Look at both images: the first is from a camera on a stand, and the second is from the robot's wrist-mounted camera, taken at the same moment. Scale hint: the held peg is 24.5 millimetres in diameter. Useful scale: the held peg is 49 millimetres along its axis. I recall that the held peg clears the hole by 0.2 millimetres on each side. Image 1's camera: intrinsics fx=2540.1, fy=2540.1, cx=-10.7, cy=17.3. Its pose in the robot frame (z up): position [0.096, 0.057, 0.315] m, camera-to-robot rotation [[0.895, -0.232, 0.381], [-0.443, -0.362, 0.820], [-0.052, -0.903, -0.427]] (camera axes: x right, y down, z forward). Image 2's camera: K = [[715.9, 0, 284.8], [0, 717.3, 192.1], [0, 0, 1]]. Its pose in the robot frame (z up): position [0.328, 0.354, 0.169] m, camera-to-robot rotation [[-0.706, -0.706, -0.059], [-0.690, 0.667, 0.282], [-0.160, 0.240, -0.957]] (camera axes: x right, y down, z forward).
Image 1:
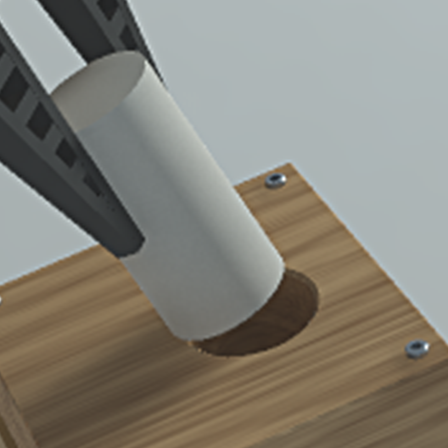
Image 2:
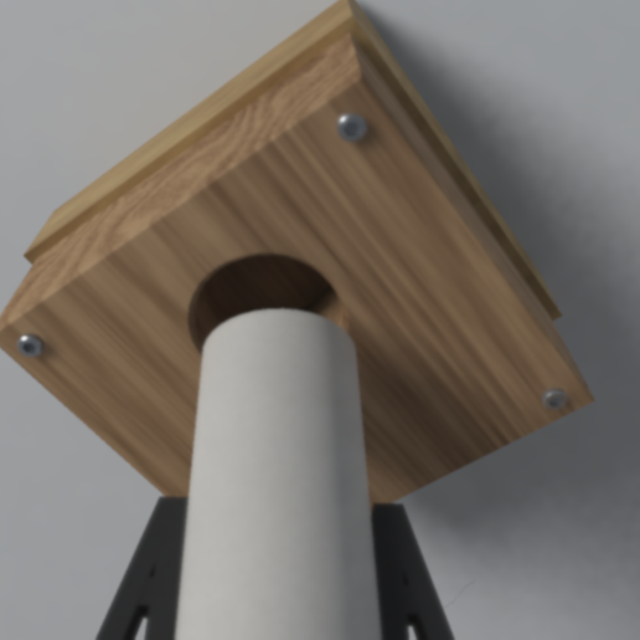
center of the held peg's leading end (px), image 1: [226, 294]
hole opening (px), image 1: [248, 310]
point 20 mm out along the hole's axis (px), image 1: [223, 224]
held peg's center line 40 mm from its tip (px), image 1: [112, 131]
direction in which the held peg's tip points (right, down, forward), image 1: [0.54, 0.77, 0.34]
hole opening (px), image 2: [268, 323]
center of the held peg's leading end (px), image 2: [279, 356]
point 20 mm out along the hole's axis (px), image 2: [262, 407]
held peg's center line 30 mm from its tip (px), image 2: [278, 552]
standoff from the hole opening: 0.0055 m
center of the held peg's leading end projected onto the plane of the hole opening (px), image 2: [280, 336]
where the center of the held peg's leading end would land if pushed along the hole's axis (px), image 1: [233, 317]

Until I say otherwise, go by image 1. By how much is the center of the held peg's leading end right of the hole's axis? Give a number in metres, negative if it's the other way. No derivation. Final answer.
-0.0032

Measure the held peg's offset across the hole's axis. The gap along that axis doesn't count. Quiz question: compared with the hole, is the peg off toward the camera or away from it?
Toward it

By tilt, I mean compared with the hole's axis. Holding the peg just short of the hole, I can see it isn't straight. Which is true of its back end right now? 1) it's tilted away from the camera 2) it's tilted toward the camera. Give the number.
1

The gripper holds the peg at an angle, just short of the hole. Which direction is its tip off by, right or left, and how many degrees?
Right, 16.2 degrees

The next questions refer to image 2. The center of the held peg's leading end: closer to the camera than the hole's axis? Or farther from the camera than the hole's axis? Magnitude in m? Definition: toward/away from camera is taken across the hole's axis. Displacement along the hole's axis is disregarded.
farther, 0.0025 m
